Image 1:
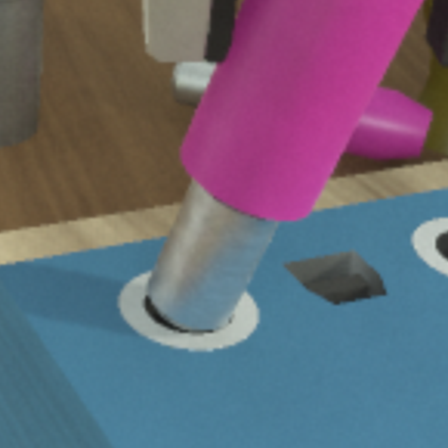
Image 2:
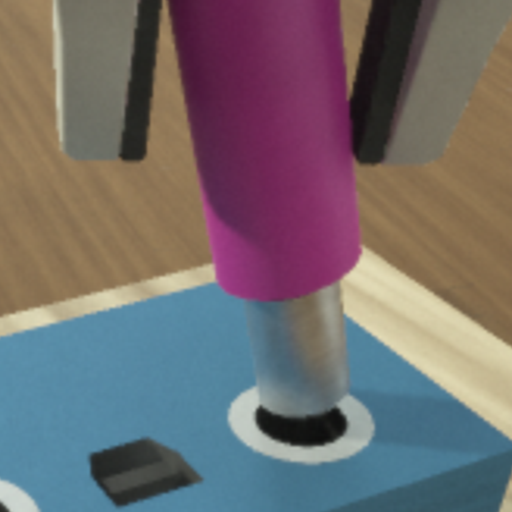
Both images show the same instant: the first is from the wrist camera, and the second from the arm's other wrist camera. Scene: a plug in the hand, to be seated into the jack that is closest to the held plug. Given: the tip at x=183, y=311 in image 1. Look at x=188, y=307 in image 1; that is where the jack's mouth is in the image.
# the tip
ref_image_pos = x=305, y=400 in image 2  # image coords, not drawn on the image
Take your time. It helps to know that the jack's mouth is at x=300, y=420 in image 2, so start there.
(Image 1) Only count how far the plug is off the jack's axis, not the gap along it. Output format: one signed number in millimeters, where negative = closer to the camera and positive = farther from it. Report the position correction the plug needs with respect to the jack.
2.0

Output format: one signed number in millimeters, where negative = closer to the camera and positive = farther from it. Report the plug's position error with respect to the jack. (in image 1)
-2.0
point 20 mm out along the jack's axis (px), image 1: x=221, y=97
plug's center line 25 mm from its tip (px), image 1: x=306, y=51
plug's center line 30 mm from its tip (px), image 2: x=261, y=67
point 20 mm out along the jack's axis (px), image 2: x=337, y=207
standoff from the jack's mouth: 0.9 mm
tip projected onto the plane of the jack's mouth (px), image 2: x=304, y=408
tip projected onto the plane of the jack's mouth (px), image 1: x=182, y=319

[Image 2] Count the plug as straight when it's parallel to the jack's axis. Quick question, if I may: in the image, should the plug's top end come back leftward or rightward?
It should come back 14° rightward.

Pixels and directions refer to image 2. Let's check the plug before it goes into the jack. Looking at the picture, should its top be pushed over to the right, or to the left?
Right
